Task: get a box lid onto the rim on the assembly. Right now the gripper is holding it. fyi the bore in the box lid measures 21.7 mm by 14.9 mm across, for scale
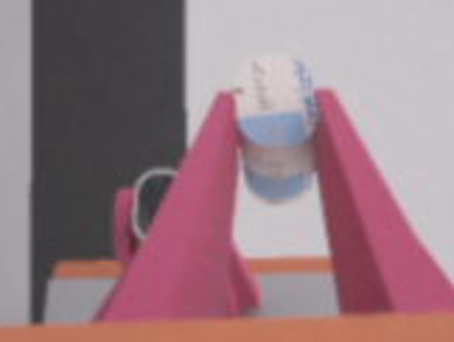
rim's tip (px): (159, 205)
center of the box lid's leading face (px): (276, 161)
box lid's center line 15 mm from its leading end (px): (276, 129)
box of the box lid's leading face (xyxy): [240, 120, 314, 205]
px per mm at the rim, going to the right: 3.9
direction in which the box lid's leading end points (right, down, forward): [0.01, 0.56, 0.83]
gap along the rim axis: 15.6 mm
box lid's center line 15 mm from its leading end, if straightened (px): (277, 136)
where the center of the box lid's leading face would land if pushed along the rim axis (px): (276, 182)
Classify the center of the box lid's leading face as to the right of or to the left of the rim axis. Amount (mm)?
31.4 mm right
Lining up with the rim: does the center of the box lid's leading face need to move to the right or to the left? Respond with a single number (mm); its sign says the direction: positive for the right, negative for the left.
-31.4
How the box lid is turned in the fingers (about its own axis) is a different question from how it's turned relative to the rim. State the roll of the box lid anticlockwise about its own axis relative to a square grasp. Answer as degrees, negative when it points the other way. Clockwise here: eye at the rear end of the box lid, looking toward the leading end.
6.3
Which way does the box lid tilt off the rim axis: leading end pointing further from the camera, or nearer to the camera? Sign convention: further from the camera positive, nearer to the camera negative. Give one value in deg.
-6.9
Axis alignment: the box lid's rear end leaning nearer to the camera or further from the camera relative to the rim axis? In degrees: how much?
6.9° further
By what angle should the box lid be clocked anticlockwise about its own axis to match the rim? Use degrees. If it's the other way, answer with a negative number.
-6.3
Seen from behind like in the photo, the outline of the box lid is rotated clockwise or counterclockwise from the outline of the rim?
counterclockwise
